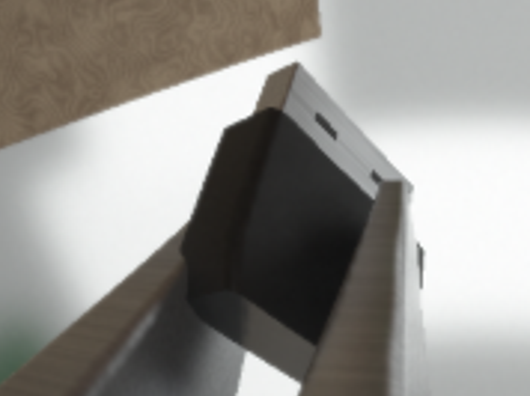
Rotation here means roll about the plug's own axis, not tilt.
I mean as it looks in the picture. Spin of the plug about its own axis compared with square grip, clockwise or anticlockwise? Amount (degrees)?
26° anticlockwise
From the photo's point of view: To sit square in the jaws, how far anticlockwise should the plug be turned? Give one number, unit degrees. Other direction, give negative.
-26
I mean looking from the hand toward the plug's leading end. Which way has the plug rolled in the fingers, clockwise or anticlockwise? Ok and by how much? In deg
26° anticlockwise
